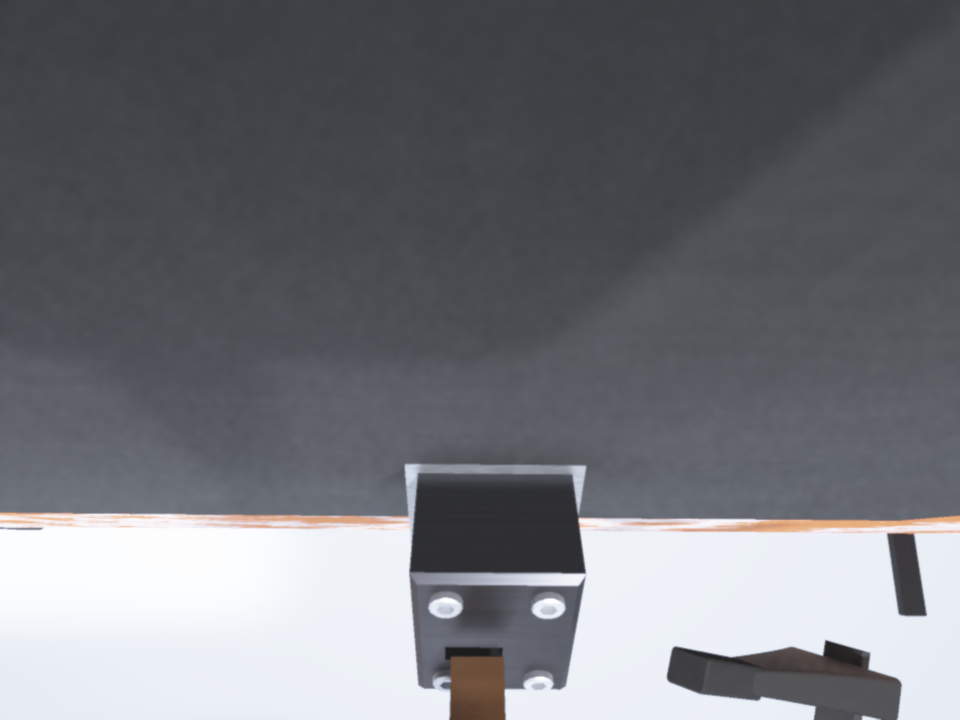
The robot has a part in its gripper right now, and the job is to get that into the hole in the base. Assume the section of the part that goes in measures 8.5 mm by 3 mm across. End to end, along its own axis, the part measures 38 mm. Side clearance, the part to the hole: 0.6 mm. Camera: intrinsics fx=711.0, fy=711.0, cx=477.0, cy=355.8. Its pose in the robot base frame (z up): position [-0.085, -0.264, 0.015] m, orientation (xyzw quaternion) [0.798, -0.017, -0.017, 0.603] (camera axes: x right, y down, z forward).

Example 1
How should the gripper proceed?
Move the part 0.6 mm to the left and 3.3 mm away from the viewer. Then push it straight in.
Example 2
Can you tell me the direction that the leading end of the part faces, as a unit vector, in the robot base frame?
[-0.03, -0.58, -0.81]
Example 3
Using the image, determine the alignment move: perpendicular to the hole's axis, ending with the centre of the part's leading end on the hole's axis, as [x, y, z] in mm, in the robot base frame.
[-0.8, -2.7, 1.9]
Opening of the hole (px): (473, 653)
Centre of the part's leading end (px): (477, 660)
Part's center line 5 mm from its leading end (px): (477, 690)
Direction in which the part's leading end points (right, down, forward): [0.00, -0.62, 0.78]
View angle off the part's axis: 62 deg
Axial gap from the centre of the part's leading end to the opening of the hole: 2.9 mm
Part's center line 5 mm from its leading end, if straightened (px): (477, 690)
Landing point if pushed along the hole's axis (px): (477, 643)
